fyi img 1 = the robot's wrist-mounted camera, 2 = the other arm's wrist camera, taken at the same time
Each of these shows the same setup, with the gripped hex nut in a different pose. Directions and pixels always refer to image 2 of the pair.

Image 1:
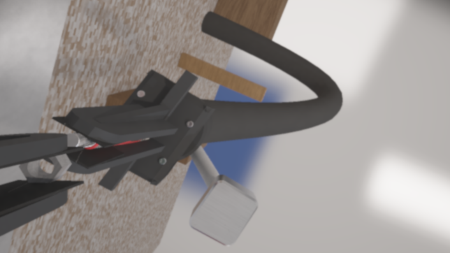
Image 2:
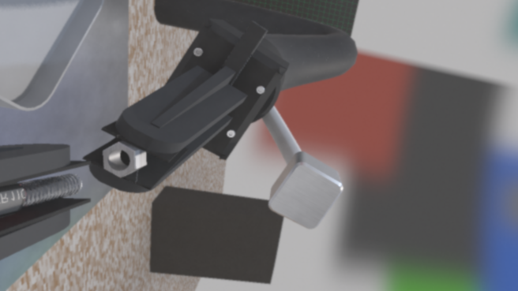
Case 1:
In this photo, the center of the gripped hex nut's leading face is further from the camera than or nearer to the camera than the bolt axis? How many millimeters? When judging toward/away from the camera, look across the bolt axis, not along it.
5 mm nearer
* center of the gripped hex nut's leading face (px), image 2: [118, 160]

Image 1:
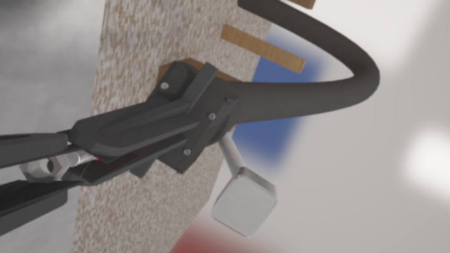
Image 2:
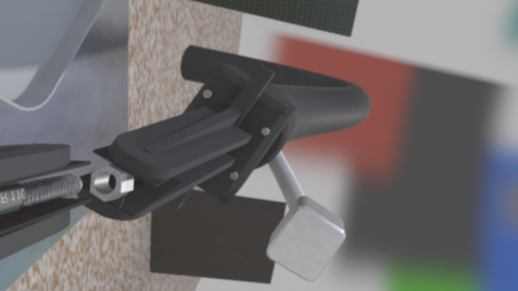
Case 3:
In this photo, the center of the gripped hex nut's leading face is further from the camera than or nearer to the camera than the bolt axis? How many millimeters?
0 mm
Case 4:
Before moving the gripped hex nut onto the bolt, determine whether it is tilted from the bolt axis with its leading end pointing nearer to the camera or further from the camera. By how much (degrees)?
2.5 deg further
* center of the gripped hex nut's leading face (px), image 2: [105, 183]

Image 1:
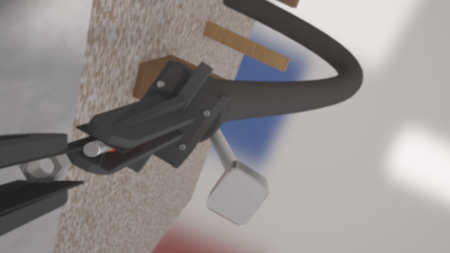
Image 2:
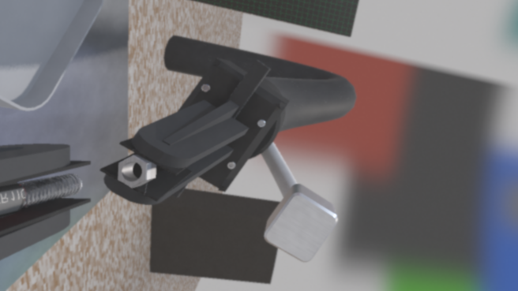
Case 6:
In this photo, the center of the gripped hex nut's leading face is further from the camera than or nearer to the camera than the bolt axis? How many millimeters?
0 mm
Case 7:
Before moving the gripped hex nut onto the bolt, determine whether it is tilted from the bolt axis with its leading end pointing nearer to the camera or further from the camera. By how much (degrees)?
0.0 deg
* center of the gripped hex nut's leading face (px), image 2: [132, 171]

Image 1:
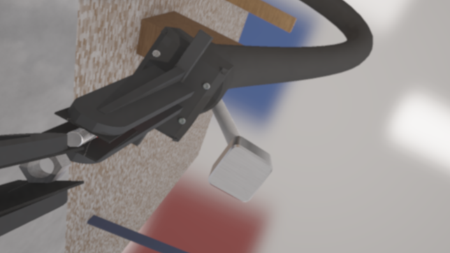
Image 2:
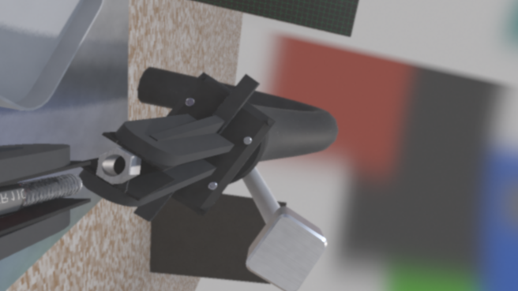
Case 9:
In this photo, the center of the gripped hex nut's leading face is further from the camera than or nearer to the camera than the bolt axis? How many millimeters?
3 mm nearer
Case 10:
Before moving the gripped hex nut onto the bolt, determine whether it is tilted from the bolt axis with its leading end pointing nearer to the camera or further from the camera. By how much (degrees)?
5.2 deg nearer
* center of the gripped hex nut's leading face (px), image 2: [113, 165]

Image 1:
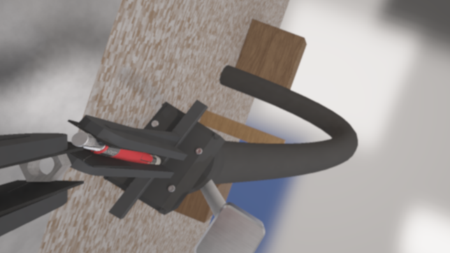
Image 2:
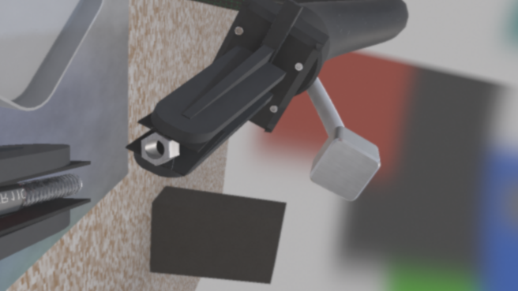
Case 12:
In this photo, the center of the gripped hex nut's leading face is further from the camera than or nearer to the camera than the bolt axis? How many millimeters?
11 mm nearer
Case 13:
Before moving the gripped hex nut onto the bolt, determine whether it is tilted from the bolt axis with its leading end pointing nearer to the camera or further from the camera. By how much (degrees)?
5.8 deg further
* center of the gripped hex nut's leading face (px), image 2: [154, 149]

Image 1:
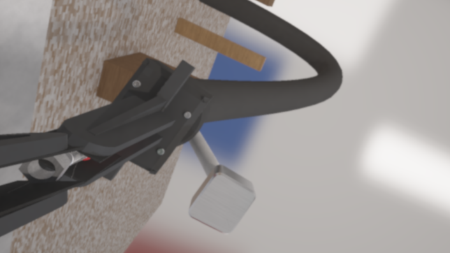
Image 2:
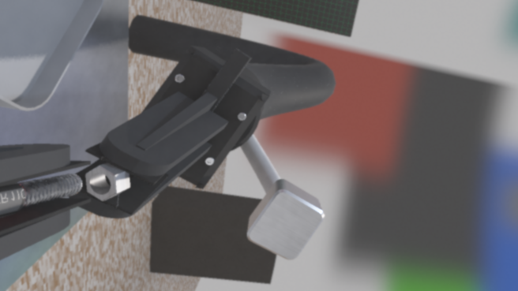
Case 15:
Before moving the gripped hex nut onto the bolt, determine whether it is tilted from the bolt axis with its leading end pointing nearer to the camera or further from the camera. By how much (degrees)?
8.8 deg further
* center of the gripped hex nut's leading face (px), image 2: [100, 183]
